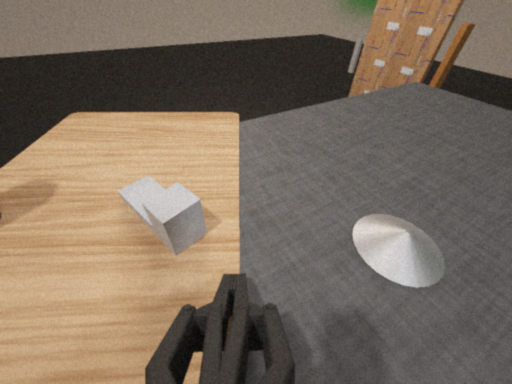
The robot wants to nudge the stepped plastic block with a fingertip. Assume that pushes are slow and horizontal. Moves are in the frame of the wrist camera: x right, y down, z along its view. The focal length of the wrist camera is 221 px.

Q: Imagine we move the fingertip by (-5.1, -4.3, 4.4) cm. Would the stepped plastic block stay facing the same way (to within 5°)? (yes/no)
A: no

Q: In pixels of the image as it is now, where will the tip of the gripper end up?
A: (186, 221)

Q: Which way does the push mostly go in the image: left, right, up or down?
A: up

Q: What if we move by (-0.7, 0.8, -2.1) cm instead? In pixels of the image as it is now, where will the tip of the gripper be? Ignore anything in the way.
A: (220, 311)

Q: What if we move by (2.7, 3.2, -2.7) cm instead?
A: (273, 354)

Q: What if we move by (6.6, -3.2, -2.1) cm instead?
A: (330, 251)

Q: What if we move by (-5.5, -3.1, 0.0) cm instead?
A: (162, 244)
